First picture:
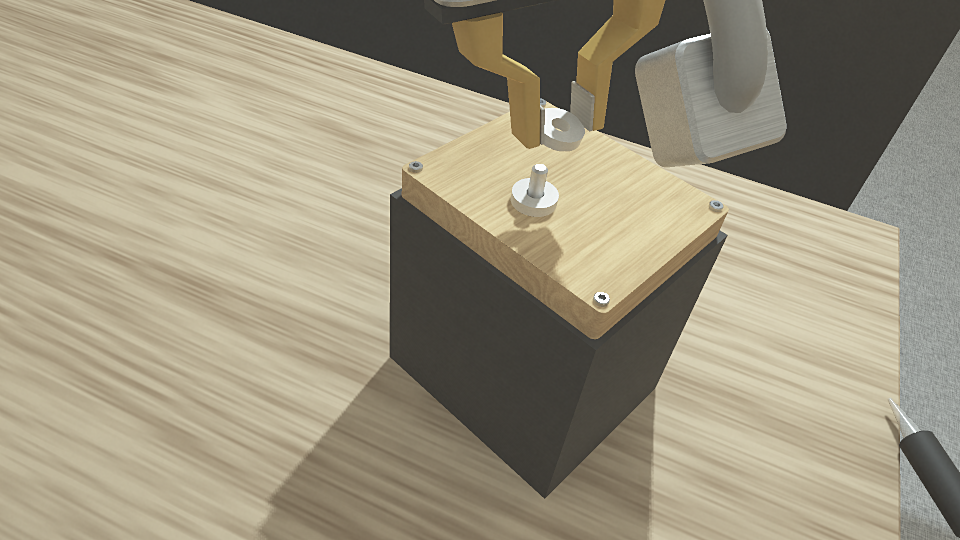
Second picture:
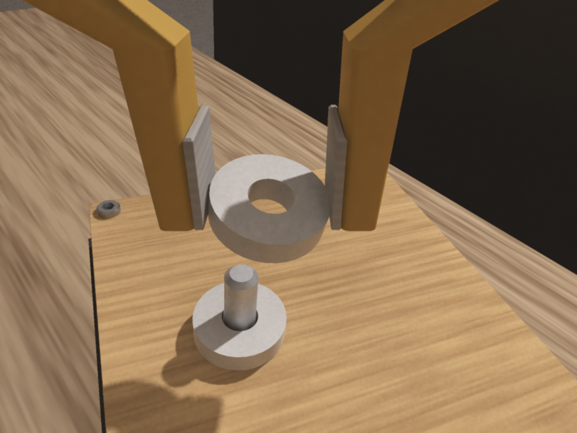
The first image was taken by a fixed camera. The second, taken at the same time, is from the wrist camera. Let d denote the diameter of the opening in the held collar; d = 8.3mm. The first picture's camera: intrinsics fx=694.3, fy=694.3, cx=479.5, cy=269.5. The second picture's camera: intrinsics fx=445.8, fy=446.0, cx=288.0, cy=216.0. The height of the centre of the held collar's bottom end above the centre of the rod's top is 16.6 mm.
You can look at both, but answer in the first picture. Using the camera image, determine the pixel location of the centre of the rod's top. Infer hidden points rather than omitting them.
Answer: (540, 167)
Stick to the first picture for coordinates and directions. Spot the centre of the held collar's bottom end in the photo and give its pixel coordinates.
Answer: (556, 134)
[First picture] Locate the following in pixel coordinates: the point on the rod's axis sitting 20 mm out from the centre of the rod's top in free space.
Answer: (547, 128)
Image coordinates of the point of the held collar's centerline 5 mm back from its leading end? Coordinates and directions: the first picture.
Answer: (560, 125)
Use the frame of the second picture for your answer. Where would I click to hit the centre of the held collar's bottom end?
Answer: (266, 216)
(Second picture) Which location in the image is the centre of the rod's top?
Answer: (241, 273)
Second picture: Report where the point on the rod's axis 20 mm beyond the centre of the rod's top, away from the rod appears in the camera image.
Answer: (243, 196)
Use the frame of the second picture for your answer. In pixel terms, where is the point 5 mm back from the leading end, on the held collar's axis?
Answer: (271, 197)
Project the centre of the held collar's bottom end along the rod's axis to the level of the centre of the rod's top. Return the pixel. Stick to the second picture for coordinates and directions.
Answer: (262, 277)
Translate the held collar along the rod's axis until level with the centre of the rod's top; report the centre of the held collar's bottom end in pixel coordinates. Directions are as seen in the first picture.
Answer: (550, 166)
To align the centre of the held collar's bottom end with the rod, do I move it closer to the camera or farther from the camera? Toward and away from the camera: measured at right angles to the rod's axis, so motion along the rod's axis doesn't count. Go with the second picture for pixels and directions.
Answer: farther
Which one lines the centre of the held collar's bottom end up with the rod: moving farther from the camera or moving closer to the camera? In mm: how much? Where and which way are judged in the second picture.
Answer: farther, 1.0 mm
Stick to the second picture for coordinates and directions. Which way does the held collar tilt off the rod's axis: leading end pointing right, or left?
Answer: left
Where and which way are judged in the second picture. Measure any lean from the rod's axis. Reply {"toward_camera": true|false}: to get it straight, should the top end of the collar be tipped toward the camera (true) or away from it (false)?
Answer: {"toward_camera": false}
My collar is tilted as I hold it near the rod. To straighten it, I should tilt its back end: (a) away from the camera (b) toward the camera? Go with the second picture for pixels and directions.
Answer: a
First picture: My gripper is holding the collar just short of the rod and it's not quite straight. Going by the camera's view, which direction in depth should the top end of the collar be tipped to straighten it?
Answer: Away from the camera
